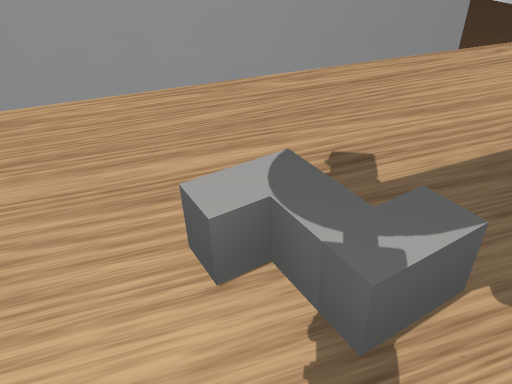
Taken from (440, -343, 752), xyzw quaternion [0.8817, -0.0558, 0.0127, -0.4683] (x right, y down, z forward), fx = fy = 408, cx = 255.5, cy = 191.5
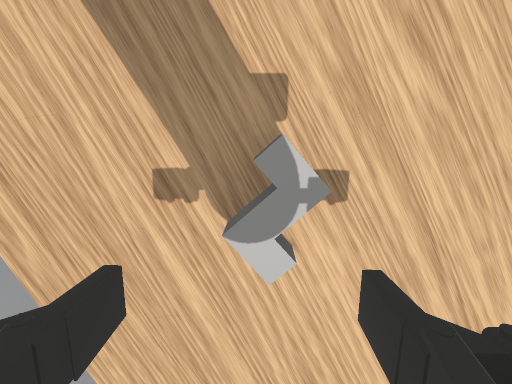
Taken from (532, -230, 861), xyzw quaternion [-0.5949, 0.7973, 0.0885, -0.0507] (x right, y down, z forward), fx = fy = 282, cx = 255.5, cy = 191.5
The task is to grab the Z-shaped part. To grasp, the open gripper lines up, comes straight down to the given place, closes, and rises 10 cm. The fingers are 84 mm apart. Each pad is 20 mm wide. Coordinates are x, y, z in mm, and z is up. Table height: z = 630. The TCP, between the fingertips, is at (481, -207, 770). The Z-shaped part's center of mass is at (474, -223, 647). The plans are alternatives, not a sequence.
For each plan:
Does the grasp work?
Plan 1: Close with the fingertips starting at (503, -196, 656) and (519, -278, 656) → Yes.
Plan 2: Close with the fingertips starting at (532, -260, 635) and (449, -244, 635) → No.
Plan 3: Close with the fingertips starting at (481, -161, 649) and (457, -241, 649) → Yes.
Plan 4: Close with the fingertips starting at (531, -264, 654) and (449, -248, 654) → No.
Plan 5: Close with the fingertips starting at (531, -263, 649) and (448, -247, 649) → No.
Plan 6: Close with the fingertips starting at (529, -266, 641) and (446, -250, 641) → No.
